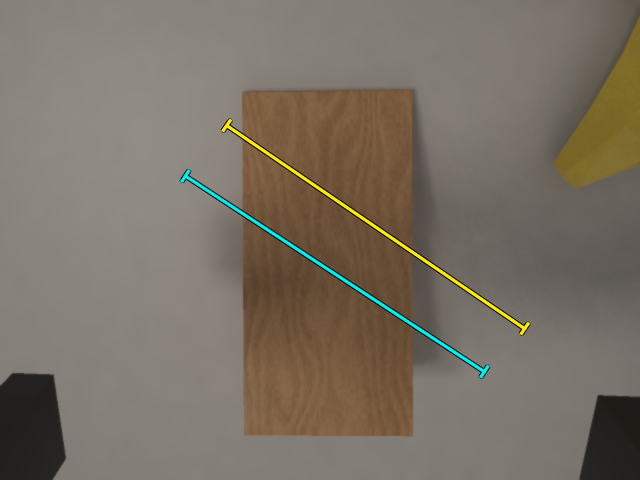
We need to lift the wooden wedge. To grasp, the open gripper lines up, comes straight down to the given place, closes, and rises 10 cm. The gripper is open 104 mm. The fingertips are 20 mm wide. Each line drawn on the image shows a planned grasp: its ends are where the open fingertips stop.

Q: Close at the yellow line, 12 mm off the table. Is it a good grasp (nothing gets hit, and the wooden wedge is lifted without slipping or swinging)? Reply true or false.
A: false
